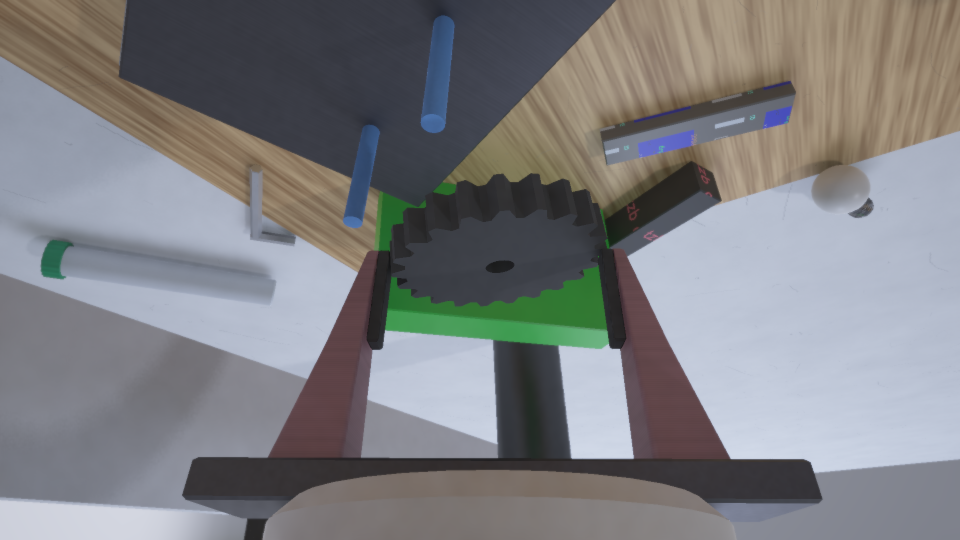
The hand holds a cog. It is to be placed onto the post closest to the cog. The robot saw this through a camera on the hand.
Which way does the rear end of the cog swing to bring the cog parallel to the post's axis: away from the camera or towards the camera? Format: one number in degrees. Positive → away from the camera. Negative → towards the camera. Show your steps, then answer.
If it were straight, the cog would be seen about 54° from end-on
It's seen about 62° from end-on
Its rear end leans 62 - 54 = 8° away from the camera, so its leading end points towards the camera
Answer: -8
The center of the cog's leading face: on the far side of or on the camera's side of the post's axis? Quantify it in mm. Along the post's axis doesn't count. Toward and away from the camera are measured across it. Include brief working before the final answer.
Leading end at [495, 235], post at [432, 123]
Gap along the axis ≈ 29.5 mm
Pushed straight on, it lands at [497, 137]
Its miss has a component of 9.1 px away from the camera
Scale that way ≈ 3.13 px/mm
Offset = 9.1 / 3.13 = 2.9 mm
Answer: Far side, 2.9 mm
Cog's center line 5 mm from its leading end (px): [498, 255]
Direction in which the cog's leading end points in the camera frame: [-0.12, -0.90, 0.41]
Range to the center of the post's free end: 12.9 cm
